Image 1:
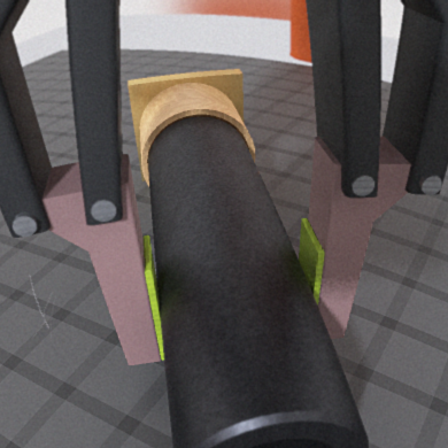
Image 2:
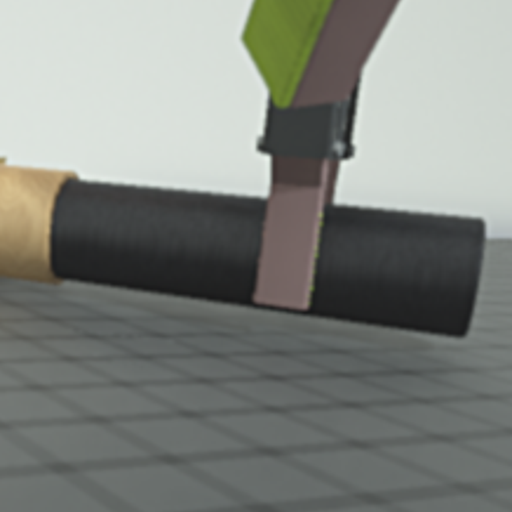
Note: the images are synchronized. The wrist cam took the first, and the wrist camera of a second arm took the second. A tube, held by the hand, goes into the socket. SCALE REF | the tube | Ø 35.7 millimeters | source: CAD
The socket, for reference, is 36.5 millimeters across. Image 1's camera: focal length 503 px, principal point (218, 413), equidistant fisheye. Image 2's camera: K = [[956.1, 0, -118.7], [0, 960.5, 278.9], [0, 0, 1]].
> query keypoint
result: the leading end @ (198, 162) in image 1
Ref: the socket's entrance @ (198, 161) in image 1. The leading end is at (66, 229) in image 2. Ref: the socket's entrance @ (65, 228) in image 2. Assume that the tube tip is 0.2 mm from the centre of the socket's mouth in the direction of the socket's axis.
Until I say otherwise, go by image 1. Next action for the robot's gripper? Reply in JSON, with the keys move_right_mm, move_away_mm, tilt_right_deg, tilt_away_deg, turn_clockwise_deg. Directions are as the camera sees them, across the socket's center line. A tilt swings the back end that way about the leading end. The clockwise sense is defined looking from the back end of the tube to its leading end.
{"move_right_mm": 0.2, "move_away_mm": -0.3, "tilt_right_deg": 0, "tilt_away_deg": 0, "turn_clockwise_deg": 0}
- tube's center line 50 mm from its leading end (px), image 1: (218, 237)
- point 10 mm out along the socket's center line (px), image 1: (202, 173)
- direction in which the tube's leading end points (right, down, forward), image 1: [-0.14, -0.80, 0.58]
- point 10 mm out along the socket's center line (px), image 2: (93, 231)
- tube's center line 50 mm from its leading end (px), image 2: (212, 247)
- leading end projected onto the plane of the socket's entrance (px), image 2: (65, 229)
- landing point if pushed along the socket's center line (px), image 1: (198, 161)
